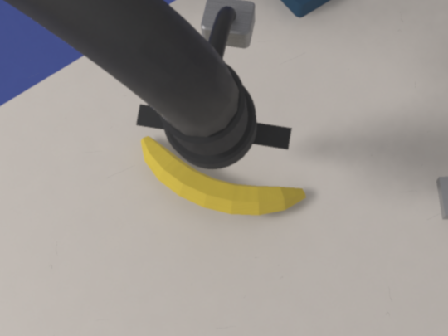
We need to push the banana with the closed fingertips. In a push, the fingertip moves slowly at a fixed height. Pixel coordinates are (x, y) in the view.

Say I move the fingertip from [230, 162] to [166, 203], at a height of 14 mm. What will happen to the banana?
It slides, and turns counterclockwise by about 25° (seen from above).
